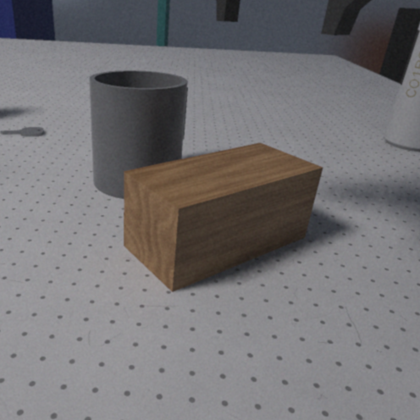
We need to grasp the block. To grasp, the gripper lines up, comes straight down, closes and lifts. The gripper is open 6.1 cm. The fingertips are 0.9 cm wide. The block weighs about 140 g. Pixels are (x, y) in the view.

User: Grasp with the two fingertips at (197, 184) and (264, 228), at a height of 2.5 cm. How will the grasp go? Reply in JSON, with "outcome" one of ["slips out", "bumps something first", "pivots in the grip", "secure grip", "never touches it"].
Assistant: {"outcome": "secure grip"}
